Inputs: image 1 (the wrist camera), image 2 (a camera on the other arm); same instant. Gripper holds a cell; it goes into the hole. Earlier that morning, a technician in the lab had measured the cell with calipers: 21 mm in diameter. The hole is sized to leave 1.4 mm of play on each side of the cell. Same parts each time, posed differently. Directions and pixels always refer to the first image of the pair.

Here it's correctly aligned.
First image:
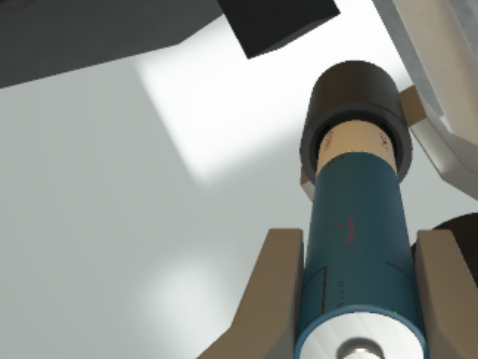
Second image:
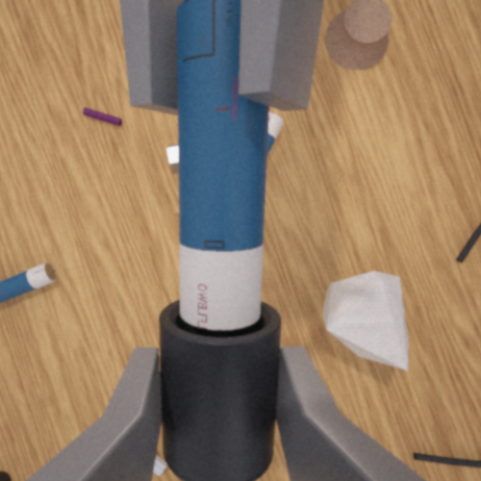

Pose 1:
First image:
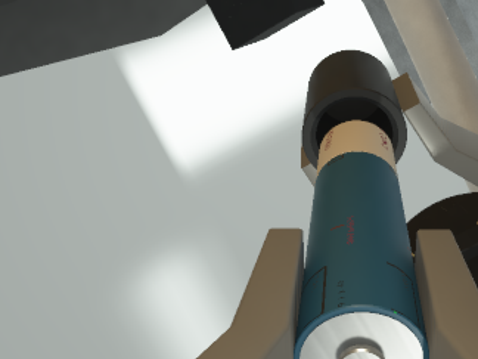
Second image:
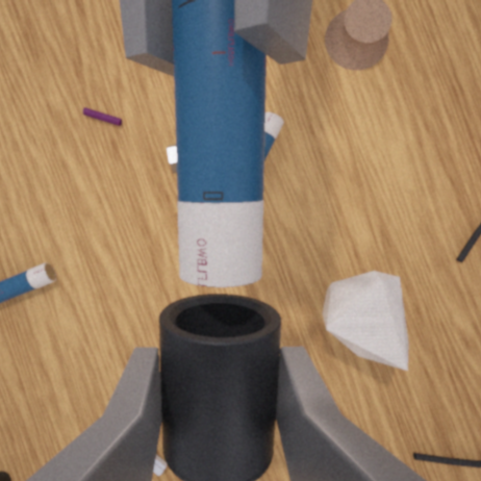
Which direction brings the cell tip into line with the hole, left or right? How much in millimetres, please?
0.0 mm
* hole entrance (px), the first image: x=354, y=137
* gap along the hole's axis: 10.5 mm

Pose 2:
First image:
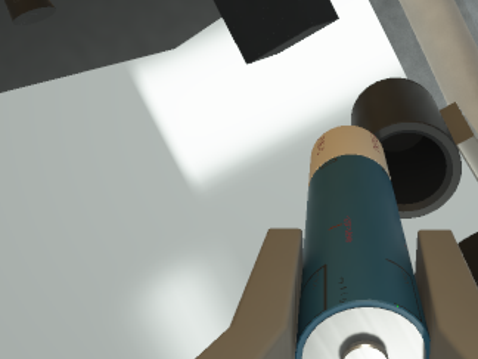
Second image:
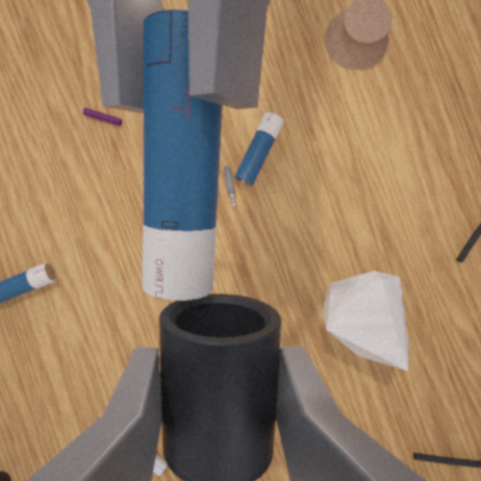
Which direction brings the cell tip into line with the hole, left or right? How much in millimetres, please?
right, 16.6 mm
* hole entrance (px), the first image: x=407, y=171
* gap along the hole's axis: 2.2 mm
